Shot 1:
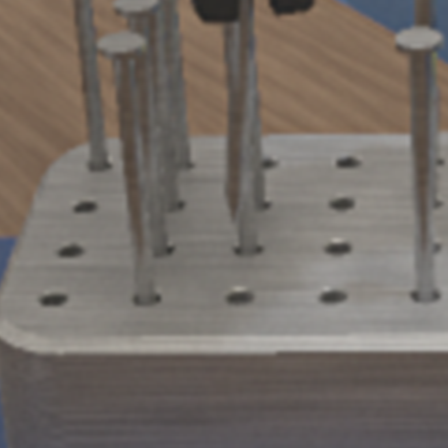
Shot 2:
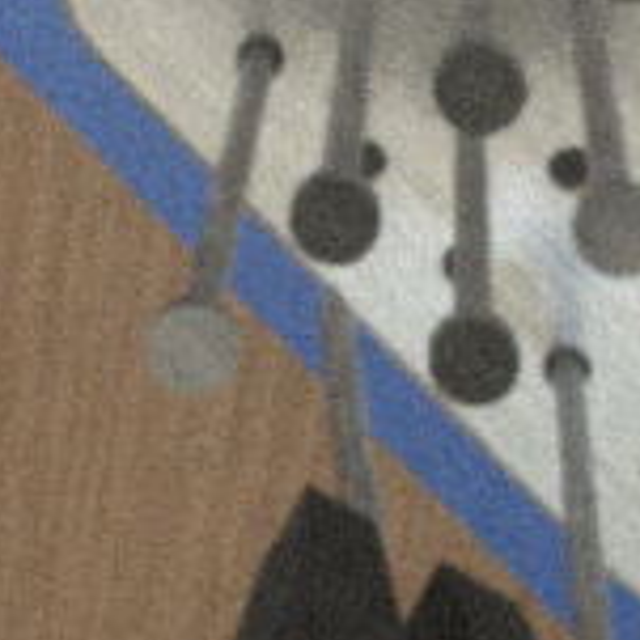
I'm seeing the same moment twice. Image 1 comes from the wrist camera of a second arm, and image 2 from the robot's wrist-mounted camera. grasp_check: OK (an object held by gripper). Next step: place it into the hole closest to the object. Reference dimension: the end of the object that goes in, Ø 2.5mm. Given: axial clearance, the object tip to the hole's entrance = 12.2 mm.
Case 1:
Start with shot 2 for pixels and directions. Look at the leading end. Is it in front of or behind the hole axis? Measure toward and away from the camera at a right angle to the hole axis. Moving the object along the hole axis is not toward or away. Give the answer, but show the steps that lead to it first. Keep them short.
Shot 2: leading end at (330, 283), hole at (362, 162)
Shot 1: leading end at (233, 222), hole at (239, 296)
Let g be the gap along the axis, d the offset away from shot 2's camera, and s the offset to the right in shot 2
s ≈ -1.4 mm
In shot 2 it looks 8.1 mm out along the axis: 0.5 g + 0.87 d + 0.01 s = 8.1
In shot 1 it looks 8.9 mm out along the axis: 0.85 g - 0.45 d + 0.28 s = 8.9
Solving: g = 12.2 mm, d = 2.3 mm
Answer: Behind
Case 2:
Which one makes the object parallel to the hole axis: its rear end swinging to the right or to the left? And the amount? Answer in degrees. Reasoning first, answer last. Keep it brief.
Leading end at (330, 283)
20 mm back along its center line: (356, 481)
If it were straight, that would be at (307, 487)
The difference has a component of 48.4 px to the right
At about 16.58 px/mm, that's 48.4 / 16.58 = 2.9 mm
Its rear end leans asin(2.9 / 20) = 8° that way, so its leading end points to the left
Answer: Left, 8°
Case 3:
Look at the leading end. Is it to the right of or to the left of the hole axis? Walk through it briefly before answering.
Leading end at (330, 283), hole at (362, 162)
Gap along the axis ≈ 12.2 mm
Pushed straight in, it lands at (341, 188)
Its miss has a component of 18.3 px to the left
Scale that way ≈ 12.68 px/mm
Offset = 18.3 / 12.68 = 1.4 mm
Answer: Left
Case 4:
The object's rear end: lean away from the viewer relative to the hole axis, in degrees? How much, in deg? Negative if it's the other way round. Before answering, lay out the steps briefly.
If it were straight, the object would be seen about 33° from end-on
It's seen about 32° from end-on
Its rear end leans 33 - 32 = 1° toward the viewer, so its leading end points away from the viewer
Answer: -1
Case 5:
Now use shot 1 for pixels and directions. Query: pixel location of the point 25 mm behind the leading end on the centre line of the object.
(241, 25)
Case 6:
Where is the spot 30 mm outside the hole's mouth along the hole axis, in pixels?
(222, 79)
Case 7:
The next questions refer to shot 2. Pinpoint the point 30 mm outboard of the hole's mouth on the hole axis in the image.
(337, 429)
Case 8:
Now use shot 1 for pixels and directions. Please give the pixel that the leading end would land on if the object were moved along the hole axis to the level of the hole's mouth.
(240, 308)
